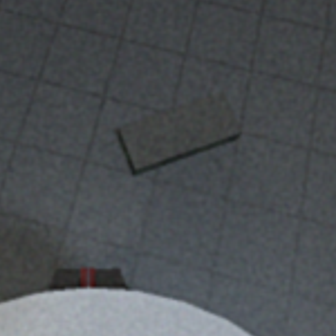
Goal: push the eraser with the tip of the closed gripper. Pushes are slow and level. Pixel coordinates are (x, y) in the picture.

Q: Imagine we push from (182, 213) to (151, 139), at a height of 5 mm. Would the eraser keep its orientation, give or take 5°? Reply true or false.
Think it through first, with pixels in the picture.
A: In the picture, it goes mostly up.
The center of mass is at (178, 133).
The push's line passes left of the center of mass.
Pushing up, left of the center of mass, turns it clockwise.
Answer: false
